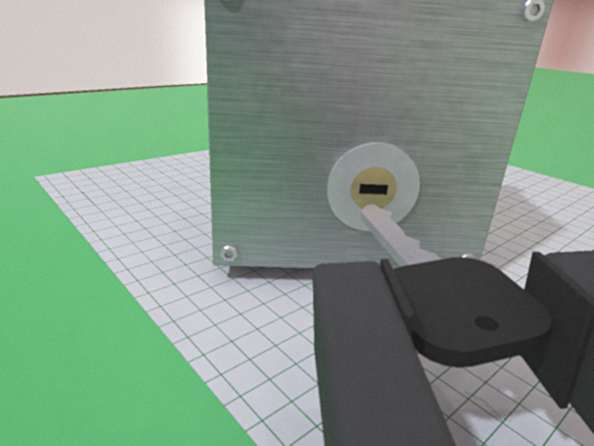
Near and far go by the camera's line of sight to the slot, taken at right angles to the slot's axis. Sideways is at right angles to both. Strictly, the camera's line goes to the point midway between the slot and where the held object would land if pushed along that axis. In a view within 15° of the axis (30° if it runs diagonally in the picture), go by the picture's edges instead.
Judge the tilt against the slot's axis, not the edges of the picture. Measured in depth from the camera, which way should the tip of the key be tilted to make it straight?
Away from the camera
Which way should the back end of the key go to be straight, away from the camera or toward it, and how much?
Toward the camera, 7 degrees.
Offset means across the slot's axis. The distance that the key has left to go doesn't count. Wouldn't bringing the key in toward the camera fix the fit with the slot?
Yes
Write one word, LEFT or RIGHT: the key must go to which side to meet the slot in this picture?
RIGHT
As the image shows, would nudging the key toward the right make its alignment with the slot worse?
No
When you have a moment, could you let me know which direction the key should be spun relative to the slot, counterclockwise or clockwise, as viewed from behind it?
Clockwise
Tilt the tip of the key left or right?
Right
